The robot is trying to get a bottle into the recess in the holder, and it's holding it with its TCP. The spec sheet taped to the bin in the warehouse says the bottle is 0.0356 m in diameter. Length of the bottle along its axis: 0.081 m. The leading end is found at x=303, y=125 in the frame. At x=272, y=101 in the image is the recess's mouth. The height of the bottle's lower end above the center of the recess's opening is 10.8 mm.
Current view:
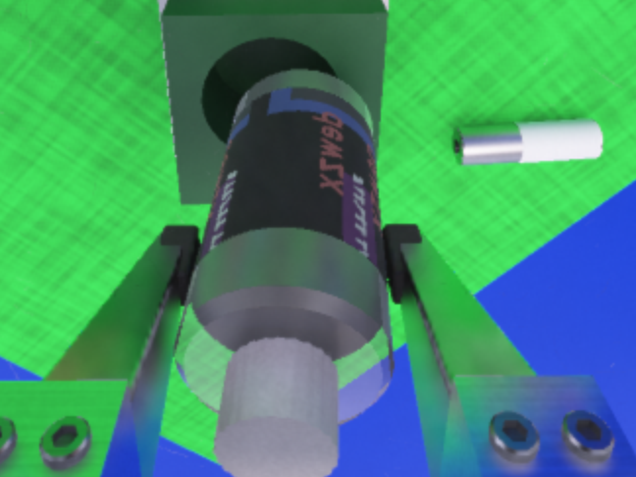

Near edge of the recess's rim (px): x=267, y=37
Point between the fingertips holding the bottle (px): x=291, y=238
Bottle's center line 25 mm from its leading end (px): x=297, y=189
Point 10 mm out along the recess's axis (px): x=272, y=120
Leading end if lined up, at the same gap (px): x=272, y=122
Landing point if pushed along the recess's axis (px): x=301, y=104
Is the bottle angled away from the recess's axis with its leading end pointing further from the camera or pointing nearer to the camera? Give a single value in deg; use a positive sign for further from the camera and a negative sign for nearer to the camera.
-2
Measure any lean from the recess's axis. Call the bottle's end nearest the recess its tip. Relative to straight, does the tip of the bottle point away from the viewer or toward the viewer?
toward
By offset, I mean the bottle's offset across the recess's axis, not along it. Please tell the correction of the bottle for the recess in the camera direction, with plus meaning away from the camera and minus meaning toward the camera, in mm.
-1.5 mm
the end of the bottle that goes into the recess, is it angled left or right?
right
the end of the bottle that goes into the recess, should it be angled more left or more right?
left
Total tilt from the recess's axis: 6 deg
